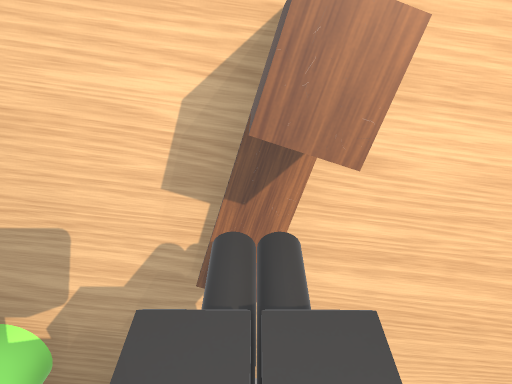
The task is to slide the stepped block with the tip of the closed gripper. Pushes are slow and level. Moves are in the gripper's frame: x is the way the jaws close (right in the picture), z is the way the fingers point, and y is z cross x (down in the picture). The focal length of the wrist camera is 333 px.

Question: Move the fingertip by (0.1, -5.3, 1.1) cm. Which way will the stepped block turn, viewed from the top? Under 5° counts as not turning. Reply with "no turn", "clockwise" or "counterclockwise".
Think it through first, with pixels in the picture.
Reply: The push goes from (256, 258) to (259, 76).
In the picture, it goes mostly up.
The center of mass is at (293, 124). Projected to the push's height, it's at (301, 139).
The push's line passes left of the center of mass.
Pushing up, left of the center of mass, turns it clockwise.
Answer: clockwise
